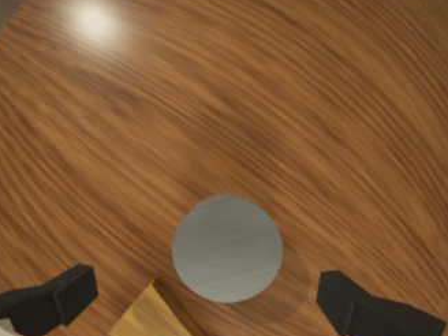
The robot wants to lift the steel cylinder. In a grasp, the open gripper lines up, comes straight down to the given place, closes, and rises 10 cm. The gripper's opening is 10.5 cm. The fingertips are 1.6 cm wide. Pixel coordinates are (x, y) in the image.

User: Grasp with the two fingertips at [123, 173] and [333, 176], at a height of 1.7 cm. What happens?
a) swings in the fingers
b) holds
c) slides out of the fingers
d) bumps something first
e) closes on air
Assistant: e
